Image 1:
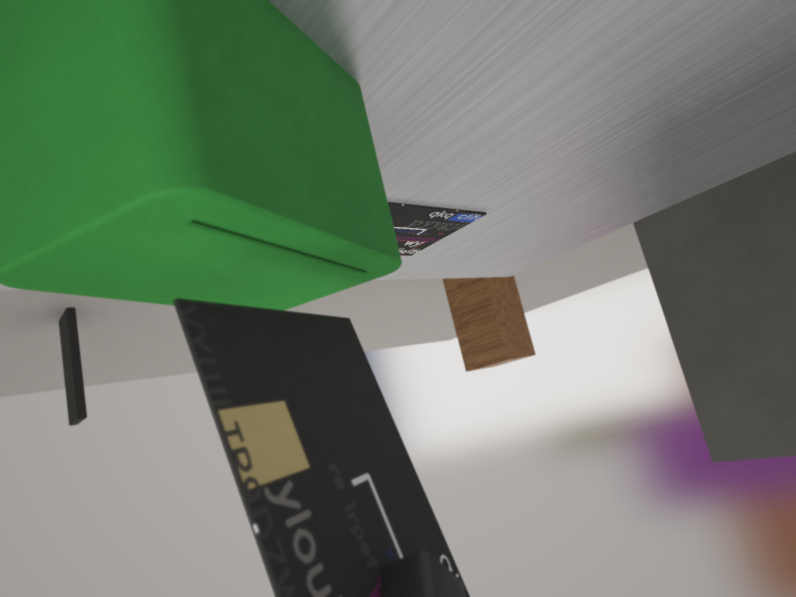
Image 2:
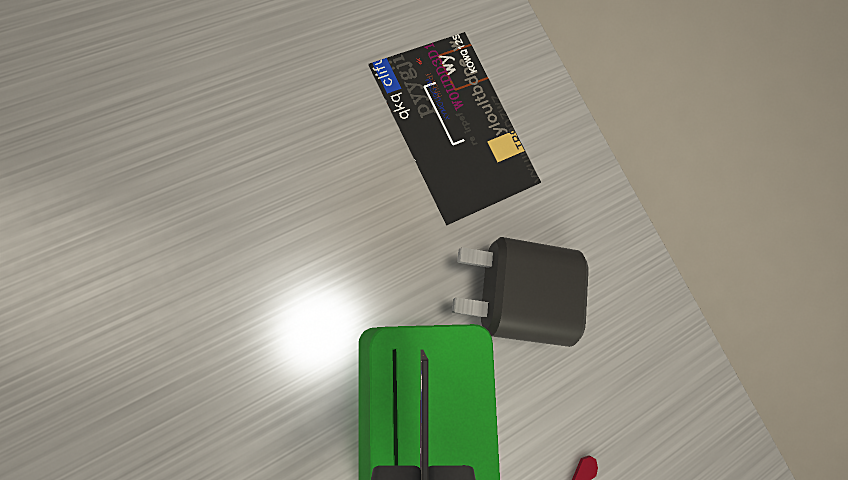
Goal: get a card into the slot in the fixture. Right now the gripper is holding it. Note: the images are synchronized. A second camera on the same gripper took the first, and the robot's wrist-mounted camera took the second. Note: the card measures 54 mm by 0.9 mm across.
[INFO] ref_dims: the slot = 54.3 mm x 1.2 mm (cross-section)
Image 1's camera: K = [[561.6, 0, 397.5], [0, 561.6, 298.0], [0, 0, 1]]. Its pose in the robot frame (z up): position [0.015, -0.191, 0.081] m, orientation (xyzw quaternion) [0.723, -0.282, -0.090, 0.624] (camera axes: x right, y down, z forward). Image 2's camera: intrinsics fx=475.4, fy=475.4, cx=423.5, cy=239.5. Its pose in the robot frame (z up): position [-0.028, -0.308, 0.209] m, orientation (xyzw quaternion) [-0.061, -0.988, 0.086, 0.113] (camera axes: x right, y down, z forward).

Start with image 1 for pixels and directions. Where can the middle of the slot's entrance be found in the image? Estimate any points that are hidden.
(299, 253)
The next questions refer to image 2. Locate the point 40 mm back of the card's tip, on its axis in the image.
(422, 475)
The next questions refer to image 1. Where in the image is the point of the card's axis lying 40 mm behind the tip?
(363, 516)
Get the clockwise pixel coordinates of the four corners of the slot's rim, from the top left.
(193, 225), (199, 222), (367, 271), (362, 273)
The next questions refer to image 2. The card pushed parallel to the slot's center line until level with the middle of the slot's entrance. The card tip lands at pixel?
(415, 433)
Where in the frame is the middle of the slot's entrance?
(396, 435)
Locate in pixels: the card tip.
(421, 439)
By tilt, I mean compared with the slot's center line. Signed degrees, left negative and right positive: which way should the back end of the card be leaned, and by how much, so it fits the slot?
+12°
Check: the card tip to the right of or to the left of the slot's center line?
right
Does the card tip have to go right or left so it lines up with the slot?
left
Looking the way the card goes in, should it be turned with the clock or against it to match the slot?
Against it
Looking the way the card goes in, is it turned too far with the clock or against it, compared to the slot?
With it
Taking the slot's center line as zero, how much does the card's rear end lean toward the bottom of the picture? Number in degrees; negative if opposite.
-1
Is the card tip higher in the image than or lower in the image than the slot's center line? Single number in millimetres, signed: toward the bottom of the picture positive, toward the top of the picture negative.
0
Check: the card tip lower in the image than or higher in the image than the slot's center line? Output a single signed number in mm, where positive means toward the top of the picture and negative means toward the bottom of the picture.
0
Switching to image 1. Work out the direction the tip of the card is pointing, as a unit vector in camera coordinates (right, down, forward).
[-0.41, -0.88, 0.25]
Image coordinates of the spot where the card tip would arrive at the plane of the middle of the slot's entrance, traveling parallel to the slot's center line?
(272, 264)
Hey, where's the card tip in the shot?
(281, 310)
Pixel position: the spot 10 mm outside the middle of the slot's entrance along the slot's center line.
(309, 304)
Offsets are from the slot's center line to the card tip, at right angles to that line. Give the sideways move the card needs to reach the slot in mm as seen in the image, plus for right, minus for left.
+5 mm
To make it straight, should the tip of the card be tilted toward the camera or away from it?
The tip should be tilted 5° toward the camera.
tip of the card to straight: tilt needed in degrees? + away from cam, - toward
-5°
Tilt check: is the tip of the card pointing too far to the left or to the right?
left
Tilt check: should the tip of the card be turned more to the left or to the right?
right
